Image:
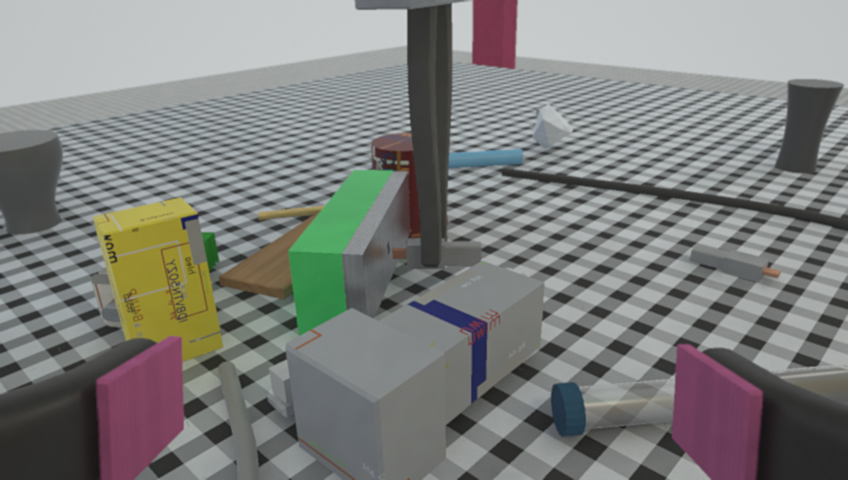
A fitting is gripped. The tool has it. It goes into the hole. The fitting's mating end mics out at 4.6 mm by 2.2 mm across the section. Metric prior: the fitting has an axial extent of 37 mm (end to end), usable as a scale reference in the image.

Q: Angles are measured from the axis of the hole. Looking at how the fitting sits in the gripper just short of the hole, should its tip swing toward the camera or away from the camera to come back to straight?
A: Its tip should swing 5° away from the camera.

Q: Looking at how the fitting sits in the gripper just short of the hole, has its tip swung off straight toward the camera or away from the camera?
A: Its tip has swung 5° toward the camera.

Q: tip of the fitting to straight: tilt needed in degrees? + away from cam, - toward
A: +5°

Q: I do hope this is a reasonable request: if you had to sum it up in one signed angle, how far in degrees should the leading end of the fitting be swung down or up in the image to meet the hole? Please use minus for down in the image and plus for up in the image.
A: +2°

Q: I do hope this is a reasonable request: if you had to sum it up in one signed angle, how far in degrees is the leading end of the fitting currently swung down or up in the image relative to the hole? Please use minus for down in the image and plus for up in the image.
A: -2°

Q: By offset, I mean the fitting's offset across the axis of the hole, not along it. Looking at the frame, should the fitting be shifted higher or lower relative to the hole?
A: Higher

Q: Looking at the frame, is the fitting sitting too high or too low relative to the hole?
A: Too low
